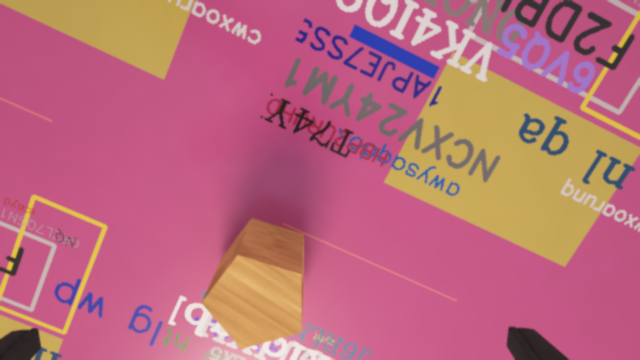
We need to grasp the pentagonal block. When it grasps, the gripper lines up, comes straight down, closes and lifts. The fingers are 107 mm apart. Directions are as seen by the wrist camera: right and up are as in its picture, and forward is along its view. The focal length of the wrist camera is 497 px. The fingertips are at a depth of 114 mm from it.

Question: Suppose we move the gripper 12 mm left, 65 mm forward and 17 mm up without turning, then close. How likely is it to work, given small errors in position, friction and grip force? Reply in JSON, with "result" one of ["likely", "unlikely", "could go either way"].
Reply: {"result": "unlikely"}

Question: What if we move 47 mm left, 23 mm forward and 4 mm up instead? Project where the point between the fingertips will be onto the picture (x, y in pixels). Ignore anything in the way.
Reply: [113, 295]

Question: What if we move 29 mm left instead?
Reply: [147, 336]

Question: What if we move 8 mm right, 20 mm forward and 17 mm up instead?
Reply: [312, 249]

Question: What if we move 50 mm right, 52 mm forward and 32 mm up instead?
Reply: [437, 191]

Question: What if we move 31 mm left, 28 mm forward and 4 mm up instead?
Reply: [173, 292]

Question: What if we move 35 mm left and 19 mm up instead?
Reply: [120, 253]
